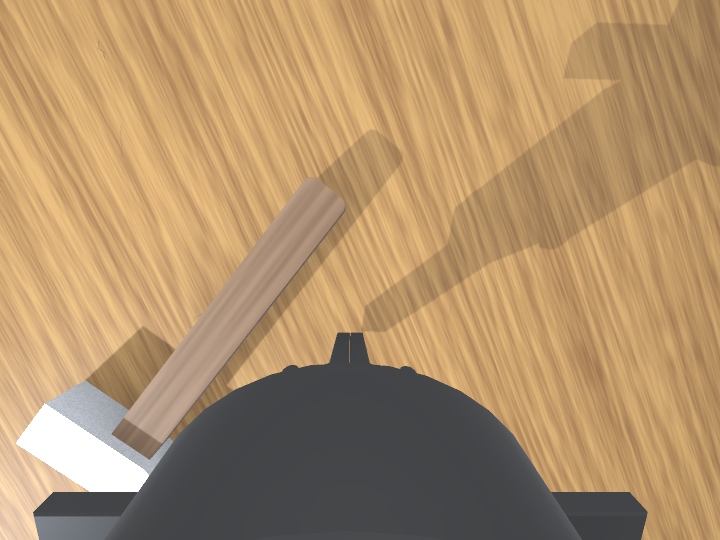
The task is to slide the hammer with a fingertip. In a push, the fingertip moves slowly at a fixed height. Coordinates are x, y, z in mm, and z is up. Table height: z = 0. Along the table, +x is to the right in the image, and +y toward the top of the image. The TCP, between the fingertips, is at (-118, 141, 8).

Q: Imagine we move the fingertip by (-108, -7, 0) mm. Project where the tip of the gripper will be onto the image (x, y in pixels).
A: (117, 359)

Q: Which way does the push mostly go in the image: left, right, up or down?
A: left

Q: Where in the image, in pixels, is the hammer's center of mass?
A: (129, 440)

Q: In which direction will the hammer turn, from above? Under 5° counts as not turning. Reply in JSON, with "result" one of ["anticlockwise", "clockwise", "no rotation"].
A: {"result": "anticlockwise"}
